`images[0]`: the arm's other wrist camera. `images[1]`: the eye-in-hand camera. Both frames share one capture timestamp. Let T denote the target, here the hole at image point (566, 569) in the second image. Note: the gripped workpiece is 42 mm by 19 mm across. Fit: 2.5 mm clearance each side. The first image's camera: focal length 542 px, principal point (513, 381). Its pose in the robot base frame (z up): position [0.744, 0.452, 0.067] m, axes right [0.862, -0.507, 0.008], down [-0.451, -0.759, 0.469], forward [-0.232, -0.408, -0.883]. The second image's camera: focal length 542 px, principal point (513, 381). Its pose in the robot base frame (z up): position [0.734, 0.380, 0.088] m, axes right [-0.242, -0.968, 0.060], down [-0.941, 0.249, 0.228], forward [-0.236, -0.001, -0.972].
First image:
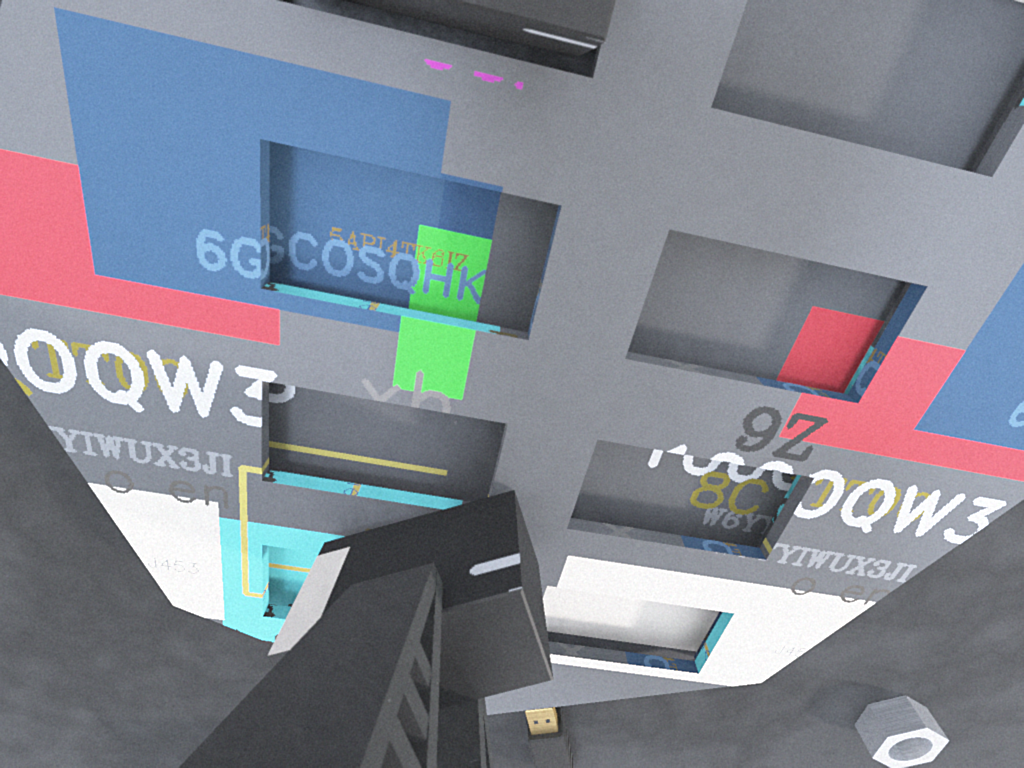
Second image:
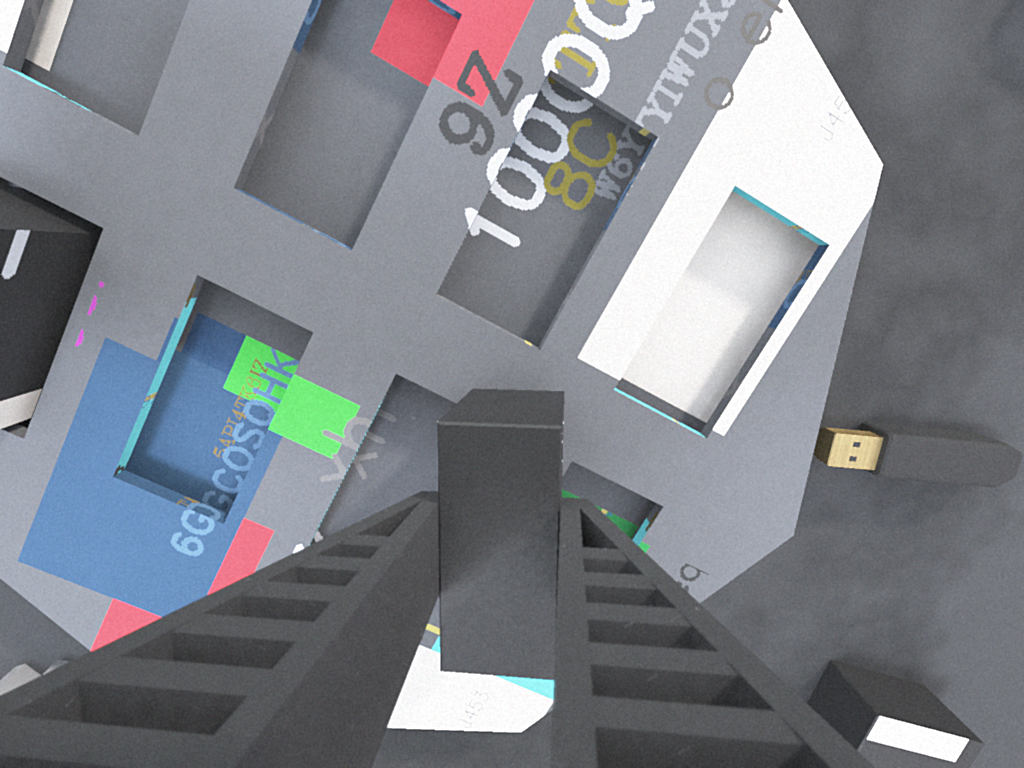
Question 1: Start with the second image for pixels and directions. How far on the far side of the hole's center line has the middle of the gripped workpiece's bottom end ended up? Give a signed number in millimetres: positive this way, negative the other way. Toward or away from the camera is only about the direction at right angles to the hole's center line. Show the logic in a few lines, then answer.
The second image: leading end at (517, 486), hole at (566, 569)
The first image: leading end at (433, 552), hole at (364, 596)
Let g be the gap along the axis, d the offset away from the second image's camera, and s the offset to the right in the second image
s ≈ -6.6 mm
In the second image it looks -18.5 mm out along the axis: 0.55 g + 0.83 d + 0.04 s = -18.5
In the first image it looks -11.4 mm out along the axis: 0.78 g + 0.46 d + 0.43 s = -11.4
Solving: g = 3.3 mm, d = -24.1 mm
So: -24.1

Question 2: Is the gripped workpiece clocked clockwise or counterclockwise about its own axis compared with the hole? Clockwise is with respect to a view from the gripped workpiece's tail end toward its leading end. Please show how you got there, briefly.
Across its leading end, its midline runs from (472, 484) to (562, 488)
Matched to the hole, that would run from (478, 465) to (556, 508)
So it's rolled about 28° counterclockwise
So: counterclockwise

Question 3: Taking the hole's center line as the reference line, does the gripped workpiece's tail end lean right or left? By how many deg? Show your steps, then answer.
Leading end at (517, 486)
30 mm back along its center line: (499, 551)
If it were straight, that would be at (529, 565)
The difference has a component of 26.4 px left
At about 6.31 px/mm, that's 26.4 / 6.31 = 4.2 mm
Its tail end leans asin(4.2 / 30) = 8° that way, so its leading end points right
So: 8° left

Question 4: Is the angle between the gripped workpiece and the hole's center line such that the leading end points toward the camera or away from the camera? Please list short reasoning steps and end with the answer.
Leading end at (517, 486)
30 mm back along its center line: (499, 551)
If it were straight, that would be at (529, 565)
The difference has a component of 18.7 px toward the camera
At about 5.65 px/mm, that's 18.7 / 5.65 = 3.3 mm
Its tail end leans asin(3.3 / 30) = 6° that way, so its leading end points away from the camera
So: away

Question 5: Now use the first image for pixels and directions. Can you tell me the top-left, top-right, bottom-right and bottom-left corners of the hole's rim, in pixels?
(262, 544), (471, 574), (454, 641), (262, 616)

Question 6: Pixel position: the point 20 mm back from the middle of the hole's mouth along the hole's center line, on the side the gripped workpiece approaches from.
(341, 676)

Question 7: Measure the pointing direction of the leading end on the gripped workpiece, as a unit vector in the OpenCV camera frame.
[-0.04, -0.31, 0.95]

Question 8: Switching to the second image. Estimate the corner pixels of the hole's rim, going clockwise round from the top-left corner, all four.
(572, 460), (663, 506), (561, 667), (472, 629)

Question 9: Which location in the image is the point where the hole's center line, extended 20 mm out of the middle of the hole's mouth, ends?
(582, 627)

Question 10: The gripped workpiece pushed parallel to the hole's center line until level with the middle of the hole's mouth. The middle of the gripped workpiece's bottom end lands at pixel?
(516, 480)

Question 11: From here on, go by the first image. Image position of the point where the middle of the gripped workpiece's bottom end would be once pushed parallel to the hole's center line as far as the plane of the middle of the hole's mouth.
(435, 541)
